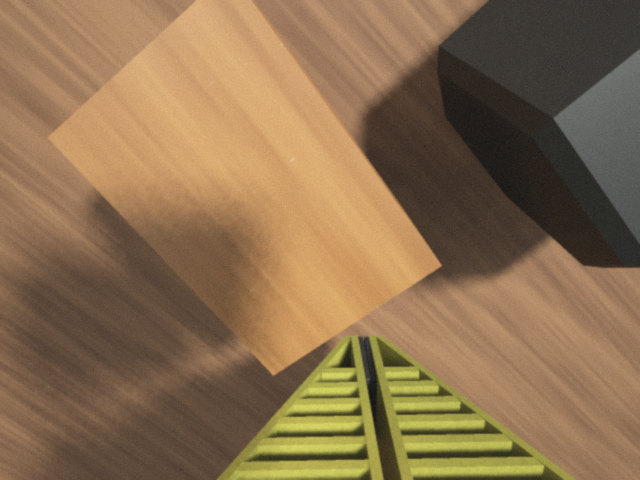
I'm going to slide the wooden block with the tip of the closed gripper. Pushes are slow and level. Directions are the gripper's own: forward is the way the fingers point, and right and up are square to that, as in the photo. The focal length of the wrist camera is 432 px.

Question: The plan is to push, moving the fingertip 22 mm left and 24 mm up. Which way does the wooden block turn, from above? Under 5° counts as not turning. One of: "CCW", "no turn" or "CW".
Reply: CW

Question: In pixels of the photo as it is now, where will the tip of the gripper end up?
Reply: (271, 280)

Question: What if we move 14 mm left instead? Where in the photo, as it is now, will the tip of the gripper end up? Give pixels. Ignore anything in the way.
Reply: (311, 364)

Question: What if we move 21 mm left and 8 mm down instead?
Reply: (282, 390)

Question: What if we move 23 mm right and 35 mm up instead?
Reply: (462, 235)

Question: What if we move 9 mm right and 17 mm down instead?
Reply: (396, 416)

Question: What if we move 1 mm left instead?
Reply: (358, 363)

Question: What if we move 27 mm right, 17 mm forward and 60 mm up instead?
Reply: (465, 116)
